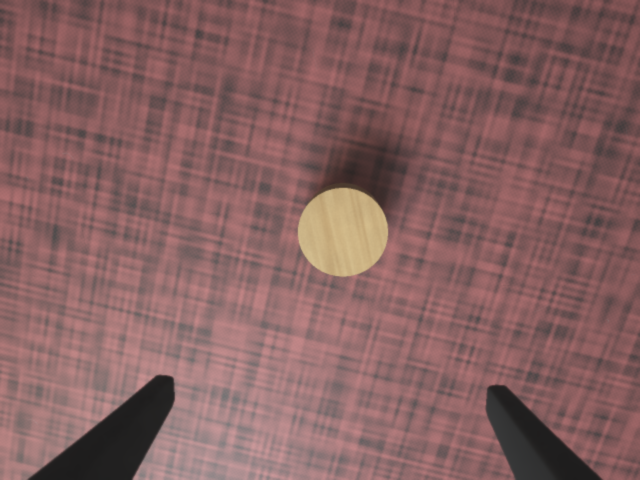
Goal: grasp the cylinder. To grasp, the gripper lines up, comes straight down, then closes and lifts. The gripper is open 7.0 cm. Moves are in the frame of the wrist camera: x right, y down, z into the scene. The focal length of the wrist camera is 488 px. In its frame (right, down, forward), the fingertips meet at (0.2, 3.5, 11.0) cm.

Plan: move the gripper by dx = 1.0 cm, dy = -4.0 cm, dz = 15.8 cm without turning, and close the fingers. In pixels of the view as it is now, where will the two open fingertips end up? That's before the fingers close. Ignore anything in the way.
(277, 228) and (405, 230)

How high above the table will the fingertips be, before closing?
2.4 cm

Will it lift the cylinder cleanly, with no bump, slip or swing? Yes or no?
Yes
